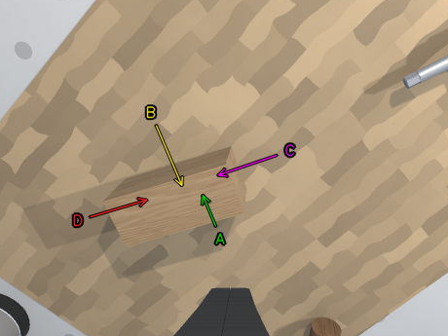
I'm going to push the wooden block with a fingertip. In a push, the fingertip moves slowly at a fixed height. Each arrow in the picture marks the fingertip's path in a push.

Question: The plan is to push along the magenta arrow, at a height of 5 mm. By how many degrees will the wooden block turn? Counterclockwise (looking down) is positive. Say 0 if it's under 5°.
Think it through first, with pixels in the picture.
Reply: The push goes from [276, 155] to [218, 175].
In the picture, it goes mostly left.
The center of mass is at [180, 195]. Projected to the push's height, it's at [185, 186].
The push's line passes through the center of mass.
Pushing left, through the center of mass, slides it with almost no turn.
Answer: 0
